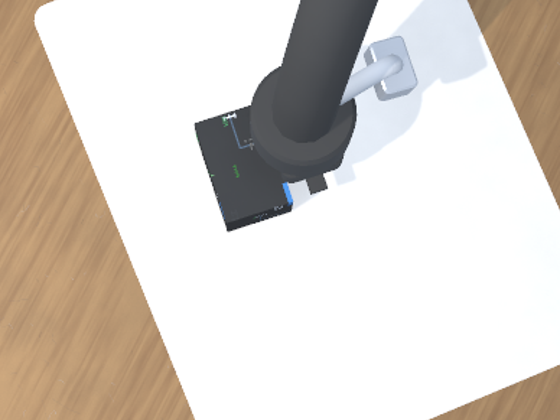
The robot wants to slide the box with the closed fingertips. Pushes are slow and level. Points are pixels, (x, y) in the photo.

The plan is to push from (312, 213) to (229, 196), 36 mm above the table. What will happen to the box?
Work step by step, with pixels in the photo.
In the photo, it goes mostly left.
The center of mass is at (243, 168).
The push's line passes below the center of mass.
Pushing left, below the center of mass, turns it clockwise.
Answer: It slides, and turns clockwise by about 50° (seen from above).
